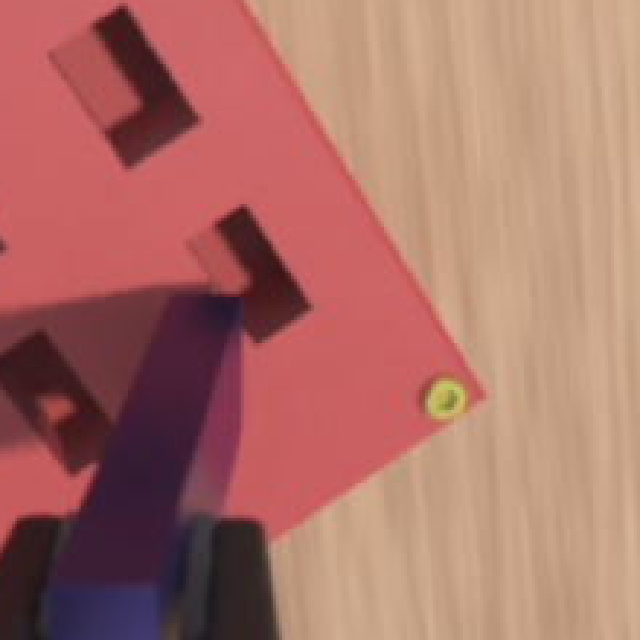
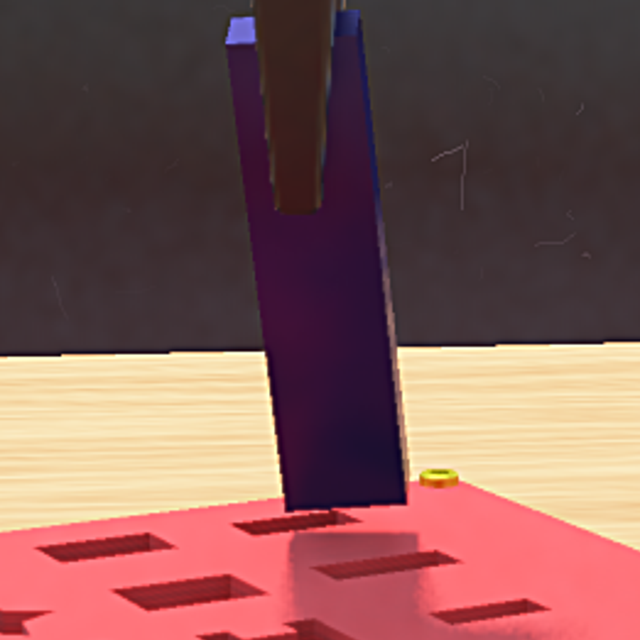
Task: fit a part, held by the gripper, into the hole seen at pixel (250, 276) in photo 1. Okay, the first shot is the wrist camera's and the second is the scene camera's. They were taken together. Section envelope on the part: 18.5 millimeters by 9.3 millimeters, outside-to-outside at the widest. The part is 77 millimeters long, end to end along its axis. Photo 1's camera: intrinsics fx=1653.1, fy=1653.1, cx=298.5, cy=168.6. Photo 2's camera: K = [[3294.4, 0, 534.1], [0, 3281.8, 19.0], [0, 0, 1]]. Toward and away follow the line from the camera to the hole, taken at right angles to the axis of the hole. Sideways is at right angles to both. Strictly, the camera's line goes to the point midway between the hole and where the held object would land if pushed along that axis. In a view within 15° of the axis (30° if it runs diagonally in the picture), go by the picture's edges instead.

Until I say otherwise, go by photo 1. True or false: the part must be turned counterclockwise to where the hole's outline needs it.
True
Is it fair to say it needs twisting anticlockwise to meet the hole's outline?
Yes
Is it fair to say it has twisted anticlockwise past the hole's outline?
No
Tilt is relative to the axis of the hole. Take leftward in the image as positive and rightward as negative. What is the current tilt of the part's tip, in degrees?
-15°
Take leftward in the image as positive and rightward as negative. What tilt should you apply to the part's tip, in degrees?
15°
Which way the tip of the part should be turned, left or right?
It should be turned to the left.
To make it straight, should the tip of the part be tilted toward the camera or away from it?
The tip should be tilted 12° toward the camera.
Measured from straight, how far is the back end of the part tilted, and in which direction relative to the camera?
12°, toward the camera
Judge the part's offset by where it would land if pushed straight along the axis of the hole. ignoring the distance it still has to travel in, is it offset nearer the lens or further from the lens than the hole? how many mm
further from the lens, 4.3 mm
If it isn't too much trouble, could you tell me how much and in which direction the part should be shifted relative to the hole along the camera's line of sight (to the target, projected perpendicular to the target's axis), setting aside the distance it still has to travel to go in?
4.3 mm toward the camera
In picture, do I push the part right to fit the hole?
Yes
